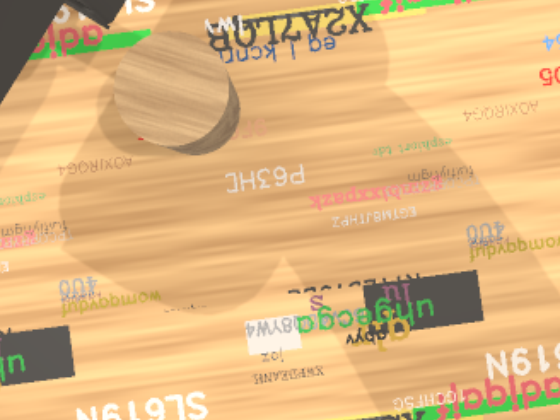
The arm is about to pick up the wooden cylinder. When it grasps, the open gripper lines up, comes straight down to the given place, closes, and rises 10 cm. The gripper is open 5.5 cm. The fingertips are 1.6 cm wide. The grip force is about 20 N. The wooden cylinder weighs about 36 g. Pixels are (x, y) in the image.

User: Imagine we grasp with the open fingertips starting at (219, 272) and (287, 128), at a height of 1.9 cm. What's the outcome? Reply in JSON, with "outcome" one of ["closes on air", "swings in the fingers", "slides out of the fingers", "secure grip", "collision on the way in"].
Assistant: {"outcome": "closes on air"}
